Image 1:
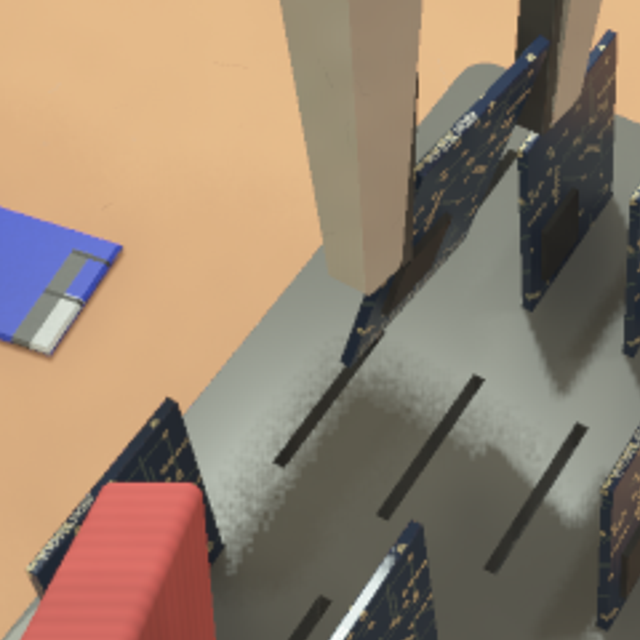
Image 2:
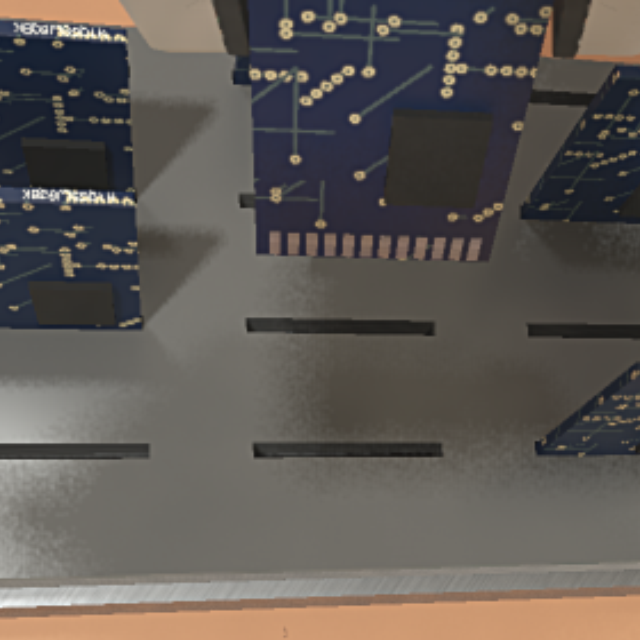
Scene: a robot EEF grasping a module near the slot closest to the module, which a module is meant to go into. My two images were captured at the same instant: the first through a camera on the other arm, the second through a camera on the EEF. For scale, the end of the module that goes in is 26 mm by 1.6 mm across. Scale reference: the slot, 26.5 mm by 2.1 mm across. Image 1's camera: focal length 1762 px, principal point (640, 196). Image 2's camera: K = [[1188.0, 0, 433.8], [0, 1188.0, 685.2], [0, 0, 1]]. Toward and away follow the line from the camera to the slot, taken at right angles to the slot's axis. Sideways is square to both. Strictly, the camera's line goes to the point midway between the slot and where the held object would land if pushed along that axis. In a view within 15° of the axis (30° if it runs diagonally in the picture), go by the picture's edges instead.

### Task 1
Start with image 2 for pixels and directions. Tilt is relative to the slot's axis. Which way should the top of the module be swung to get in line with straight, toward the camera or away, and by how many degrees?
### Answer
Toward the camera, 12°
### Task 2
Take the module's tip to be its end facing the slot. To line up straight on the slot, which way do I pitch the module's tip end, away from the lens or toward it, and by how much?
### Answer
Away from the lens, 12°
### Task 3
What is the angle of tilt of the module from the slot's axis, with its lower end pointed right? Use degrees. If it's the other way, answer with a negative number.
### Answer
11
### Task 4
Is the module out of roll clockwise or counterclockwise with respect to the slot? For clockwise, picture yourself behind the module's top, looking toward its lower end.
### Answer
clockwise
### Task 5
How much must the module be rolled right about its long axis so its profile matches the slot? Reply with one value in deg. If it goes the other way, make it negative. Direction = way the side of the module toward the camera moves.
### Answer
3
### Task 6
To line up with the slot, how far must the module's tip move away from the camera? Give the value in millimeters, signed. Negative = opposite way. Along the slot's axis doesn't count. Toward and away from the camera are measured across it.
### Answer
3.3
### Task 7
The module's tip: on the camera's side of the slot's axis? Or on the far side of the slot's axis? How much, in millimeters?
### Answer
3.3 mm to the camera's side
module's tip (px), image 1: (404, 298)
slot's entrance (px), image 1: (432, 445)
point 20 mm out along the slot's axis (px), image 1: (423, 367)
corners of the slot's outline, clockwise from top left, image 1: (473, 373), (485, 379), (388, 521), (375, 514)
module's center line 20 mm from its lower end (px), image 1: (438, 214)
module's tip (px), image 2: (373, 253)
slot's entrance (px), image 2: (342, 326)
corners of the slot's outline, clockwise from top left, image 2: (245, 317), (434, 321), (435, 335), (246, 332)
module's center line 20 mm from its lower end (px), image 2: (388, 116)
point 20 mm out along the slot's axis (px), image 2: (366, 270)
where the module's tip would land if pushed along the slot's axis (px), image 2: (333, 347)
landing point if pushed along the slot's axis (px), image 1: (419, 428)
